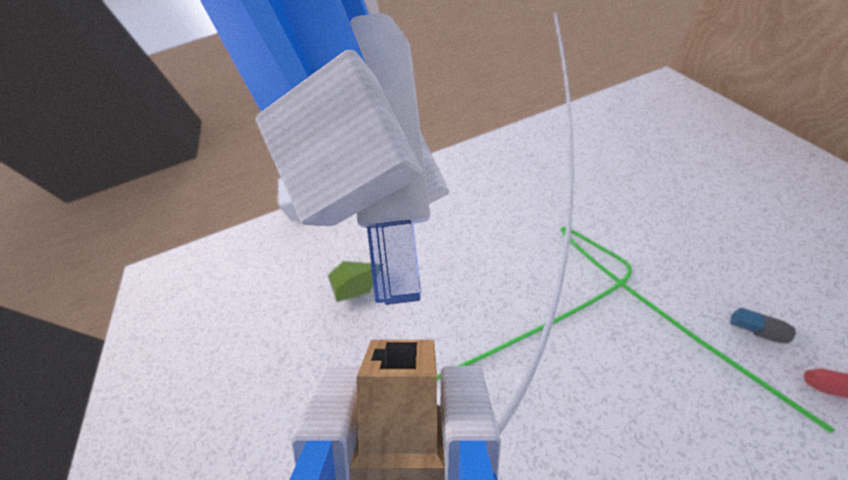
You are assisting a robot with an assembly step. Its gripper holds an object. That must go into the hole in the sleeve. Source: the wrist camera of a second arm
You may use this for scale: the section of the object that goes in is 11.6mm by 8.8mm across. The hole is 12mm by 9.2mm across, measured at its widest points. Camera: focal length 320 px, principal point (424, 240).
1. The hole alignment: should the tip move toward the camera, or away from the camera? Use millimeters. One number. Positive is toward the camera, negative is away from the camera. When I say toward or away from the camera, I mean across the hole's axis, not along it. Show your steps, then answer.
Tip at (404, 298), hole at (399, 354)
Gap along the axis ≈ 12.4 mm
Pushed straight in, it lands at (405, 357)
Its miss has a component of 3.1 px toward the camera
Scale that way ≈ 2.32 px/mm
Offset = 3.1 / 2.32 = 1.3 mm
=> -1.3
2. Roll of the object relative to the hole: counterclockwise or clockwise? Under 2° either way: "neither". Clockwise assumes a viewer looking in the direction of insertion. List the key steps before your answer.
Across its tip, its midline runs from (382, 300) to (426, 295)
Matched to the hole, that would run from (382, 300) to (426, 295)
So it's rolled about 0°
=> neither
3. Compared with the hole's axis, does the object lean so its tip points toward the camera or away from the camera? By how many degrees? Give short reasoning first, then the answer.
If it were straight, the object would be seen about 73° from end-on
It's seen about 81° from end-on
Its tail end leans 81 - 73 = 8° away from the camera, so its tip points toward the camera
=> Toward, 8°
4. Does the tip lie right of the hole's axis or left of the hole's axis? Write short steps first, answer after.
Tip at (404, 298), hole at (399, 354)
Gap along the axis ≈ 12.4 mm
Pushed straight in, it lands at (405, 357)
Its miss has a component of 5.3 px right
Scale that way ≈ 4.86 px/mm
Offset = 5.3 / 4.86 = 1.1 mm
=> Right
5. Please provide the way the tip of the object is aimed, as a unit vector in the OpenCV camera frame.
[0.12, 0.99, -0.01]
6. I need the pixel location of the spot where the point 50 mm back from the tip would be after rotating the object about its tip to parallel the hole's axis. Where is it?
(402, 29)
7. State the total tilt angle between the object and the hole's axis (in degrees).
10°
